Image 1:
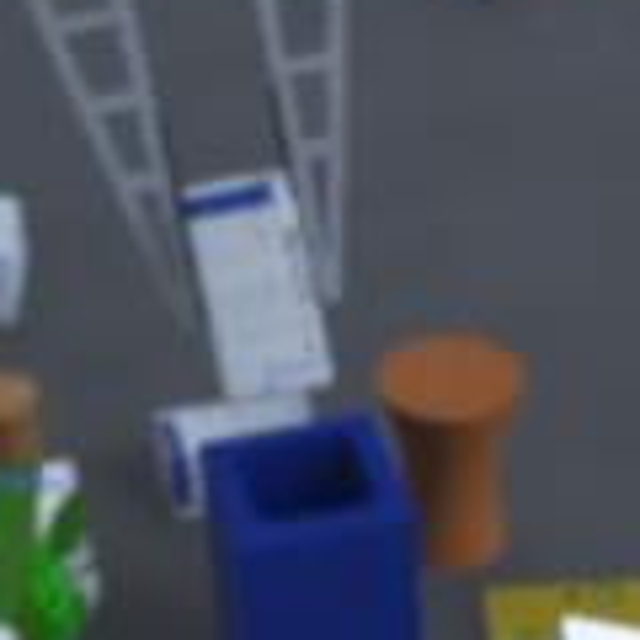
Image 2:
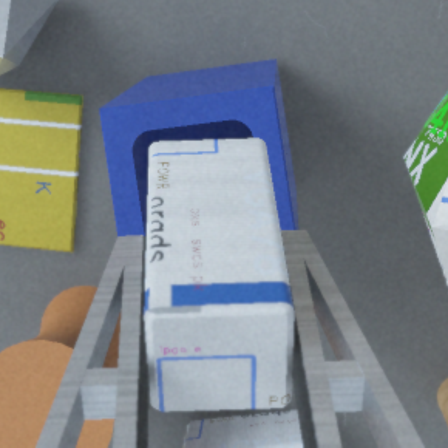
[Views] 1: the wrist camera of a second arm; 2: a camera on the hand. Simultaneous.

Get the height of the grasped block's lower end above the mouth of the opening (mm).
22.9
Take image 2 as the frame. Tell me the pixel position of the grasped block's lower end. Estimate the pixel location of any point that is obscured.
x=208, y=183
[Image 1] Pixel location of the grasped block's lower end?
x=278, y=388
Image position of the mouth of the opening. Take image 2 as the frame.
x=198, y=186
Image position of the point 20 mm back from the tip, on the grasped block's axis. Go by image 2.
x=214, y=279
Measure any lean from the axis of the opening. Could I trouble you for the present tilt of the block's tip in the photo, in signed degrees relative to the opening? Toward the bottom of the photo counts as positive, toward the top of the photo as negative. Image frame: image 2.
-26°
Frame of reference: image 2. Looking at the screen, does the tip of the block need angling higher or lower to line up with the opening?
Lower
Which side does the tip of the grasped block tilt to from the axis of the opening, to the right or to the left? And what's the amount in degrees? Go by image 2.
7 degrees left
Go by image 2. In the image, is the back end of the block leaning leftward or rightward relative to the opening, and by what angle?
Rightward, 7°
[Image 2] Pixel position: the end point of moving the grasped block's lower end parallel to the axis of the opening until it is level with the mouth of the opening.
x=219, y=154
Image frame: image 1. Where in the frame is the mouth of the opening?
x=304, y=476
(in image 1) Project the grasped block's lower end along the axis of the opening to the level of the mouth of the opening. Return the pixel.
x=286, y=498
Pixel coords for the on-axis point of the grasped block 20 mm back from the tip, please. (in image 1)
x=251, y=266
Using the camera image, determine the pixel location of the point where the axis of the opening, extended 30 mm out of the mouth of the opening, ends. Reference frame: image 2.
x=178, y=232
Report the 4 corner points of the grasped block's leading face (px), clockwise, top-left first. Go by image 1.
x=230, y=390, x=321, y=371, x=327, y=385, x=232, y=405
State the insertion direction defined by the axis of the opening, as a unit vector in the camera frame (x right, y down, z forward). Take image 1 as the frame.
[0.00, 0.73, 0.69]
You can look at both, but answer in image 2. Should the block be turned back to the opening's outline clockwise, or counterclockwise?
counterclockwise
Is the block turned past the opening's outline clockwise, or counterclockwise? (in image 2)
clockwise
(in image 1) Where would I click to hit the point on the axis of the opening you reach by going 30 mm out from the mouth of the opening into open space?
x=294, y=330
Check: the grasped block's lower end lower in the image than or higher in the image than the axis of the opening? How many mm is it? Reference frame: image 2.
5.7 mm higher
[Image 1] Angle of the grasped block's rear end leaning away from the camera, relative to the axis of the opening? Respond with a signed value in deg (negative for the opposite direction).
26
